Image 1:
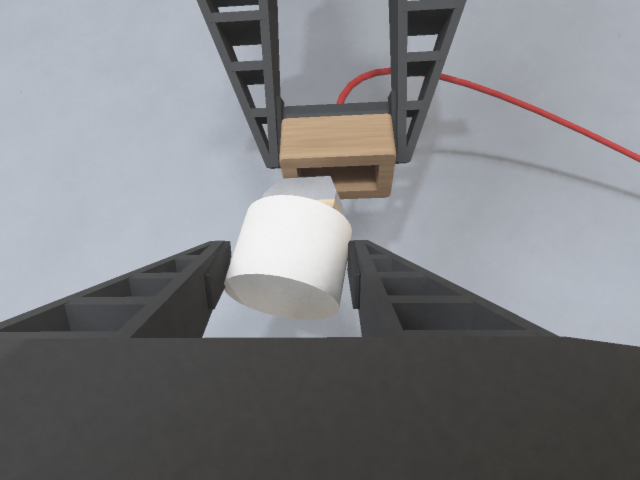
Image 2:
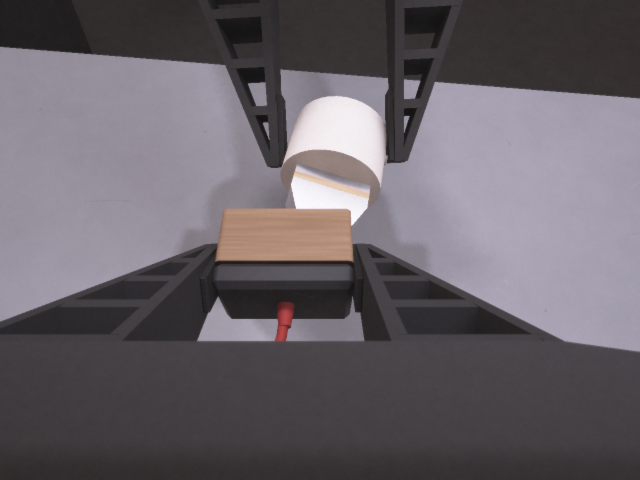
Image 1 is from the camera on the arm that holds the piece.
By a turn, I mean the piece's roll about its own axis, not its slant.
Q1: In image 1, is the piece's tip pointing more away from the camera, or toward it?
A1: Away

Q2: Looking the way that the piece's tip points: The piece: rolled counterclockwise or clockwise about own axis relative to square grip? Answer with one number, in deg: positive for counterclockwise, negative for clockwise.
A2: 17

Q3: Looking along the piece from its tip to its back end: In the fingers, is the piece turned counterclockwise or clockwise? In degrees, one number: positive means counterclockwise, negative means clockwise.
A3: -17

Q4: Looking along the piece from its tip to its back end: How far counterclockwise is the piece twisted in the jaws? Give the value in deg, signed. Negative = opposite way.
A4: -17
